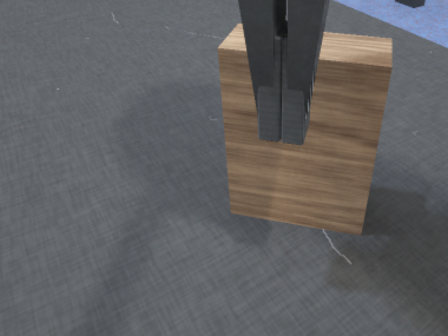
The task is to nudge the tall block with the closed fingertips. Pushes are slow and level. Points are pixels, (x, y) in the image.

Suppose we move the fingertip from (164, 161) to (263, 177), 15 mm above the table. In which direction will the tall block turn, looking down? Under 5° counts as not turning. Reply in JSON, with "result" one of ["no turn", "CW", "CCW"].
{"result": "no turn"}
